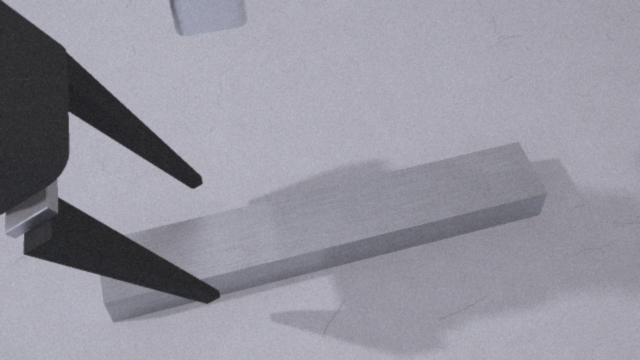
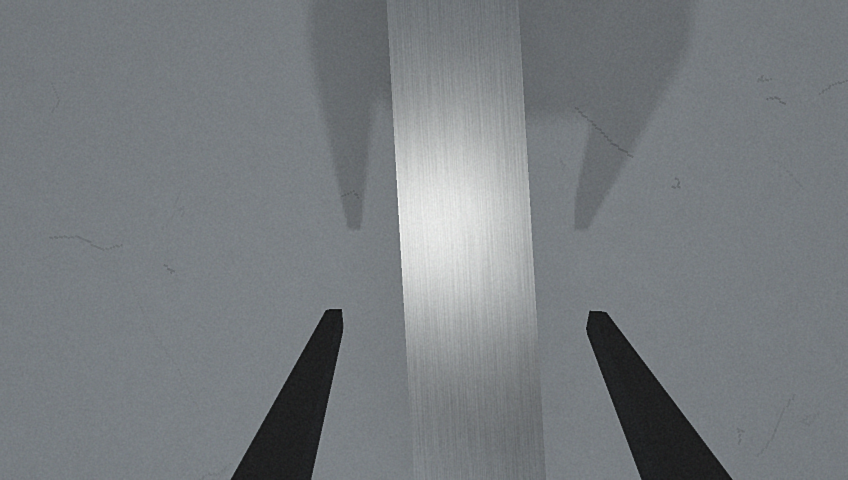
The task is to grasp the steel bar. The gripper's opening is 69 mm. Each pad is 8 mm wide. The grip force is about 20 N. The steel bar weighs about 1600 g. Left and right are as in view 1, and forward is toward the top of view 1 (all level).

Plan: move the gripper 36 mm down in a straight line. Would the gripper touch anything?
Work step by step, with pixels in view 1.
Path of the gripper's tip: (206, 238) to (214, 272)
Height above the table: 26 mm to -10 mm
After 25 mm, a finger hits the table at (199, 209).
Answer: Yes.
